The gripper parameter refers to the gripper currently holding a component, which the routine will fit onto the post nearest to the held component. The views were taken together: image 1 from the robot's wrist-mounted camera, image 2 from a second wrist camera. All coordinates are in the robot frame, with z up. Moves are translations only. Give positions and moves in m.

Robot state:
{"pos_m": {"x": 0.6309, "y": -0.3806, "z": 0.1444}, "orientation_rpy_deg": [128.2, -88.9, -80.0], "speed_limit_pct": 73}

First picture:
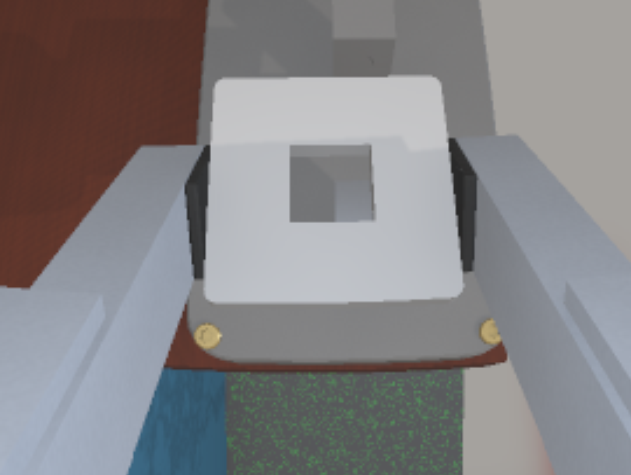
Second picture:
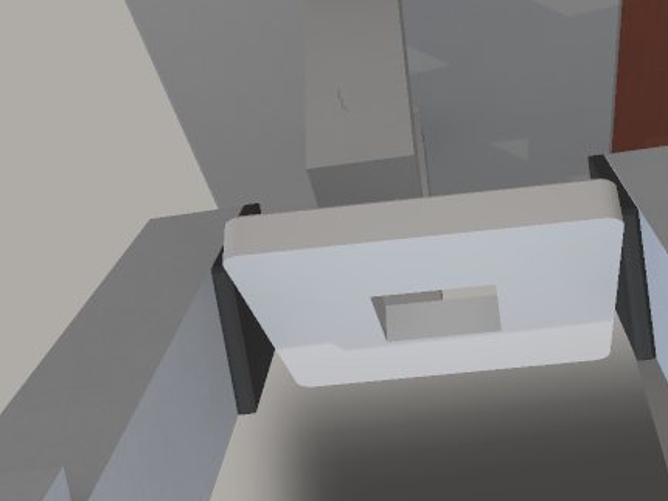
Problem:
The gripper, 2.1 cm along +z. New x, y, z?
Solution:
{"x": 0.6309, "y": -0.3806, "z": 0.1654}
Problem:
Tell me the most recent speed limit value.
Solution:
73%
